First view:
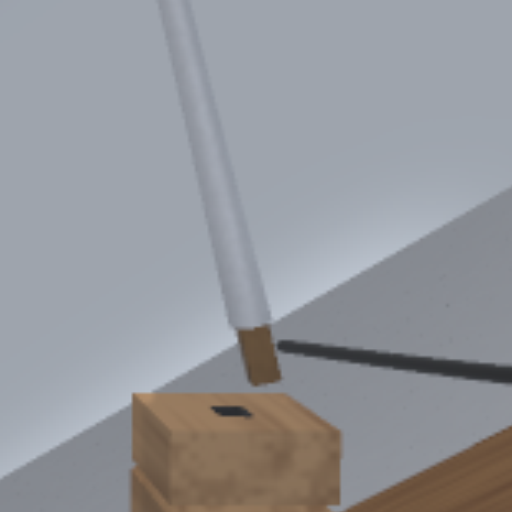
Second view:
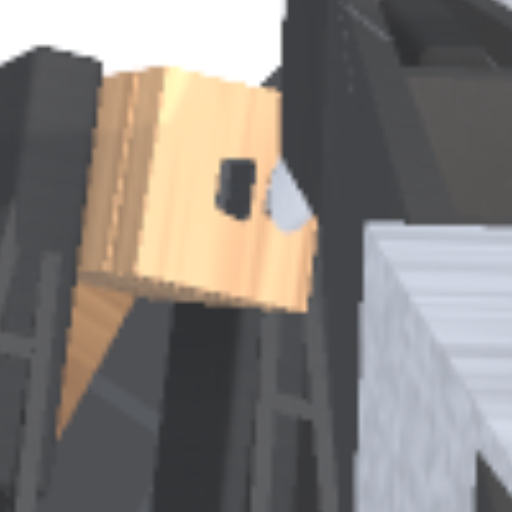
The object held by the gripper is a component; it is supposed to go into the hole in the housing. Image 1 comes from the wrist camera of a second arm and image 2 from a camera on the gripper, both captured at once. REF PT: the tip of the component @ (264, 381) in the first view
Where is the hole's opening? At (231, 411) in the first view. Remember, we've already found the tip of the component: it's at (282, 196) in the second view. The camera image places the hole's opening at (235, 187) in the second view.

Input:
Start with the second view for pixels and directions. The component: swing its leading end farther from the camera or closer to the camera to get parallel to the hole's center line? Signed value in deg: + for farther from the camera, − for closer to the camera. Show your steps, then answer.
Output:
Leading end at (282, 196)
10 mm back along its center line: (306, 175)
If it were straight, that would be at (336, 195)
The difference has a component of 26.1 px closer to the camera
At about 12.66 px/mm, that's 26.1 / 12.66 = 2.1 mm
Its rear end leans asin(2.1 / 10) = 12° that way, so its leading end points farther from the camera
=> -12
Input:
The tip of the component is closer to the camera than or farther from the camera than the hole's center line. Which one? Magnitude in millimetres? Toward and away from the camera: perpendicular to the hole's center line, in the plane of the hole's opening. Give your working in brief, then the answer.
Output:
The second view: leading end at (282, 196), hole at (235, 187)
The first view: leading end at (264, 381), hole at (231, 411)
Let g be the gap along the axis, d the offset away from the second view's camera, and s the offset downward in the second view
s ≈ 0.7 mm
In the second view it looks 3.5 mm out along the axis: 0.37 g + 0.93 d = 3.5
In the first view it looks 2.8 mm out along the axis: 0.98 g + 0.1 d - 0.18 s = 2.8
Solving: g = 2.7 mm, d = 2.7 mm
=> Farther, 2.7 mm
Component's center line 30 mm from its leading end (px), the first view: (184, 46)
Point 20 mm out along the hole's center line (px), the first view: (237, 183)
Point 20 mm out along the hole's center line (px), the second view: (342, 184)
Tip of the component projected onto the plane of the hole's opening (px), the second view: (268, 196)
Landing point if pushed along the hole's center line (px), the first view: (263, 411)
